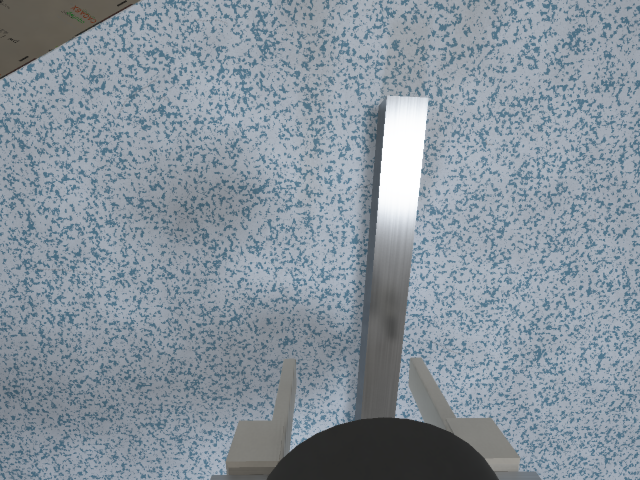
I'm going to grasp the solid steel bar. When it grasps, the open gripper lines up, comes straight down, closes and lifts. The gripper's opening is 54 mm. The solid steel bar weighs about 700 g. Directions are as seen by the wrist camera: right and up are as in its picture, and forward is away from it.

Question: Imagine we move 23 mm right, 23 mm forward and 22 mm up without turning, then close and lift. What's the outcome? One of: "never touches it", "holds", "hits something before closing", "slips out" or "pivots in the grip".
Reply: holds
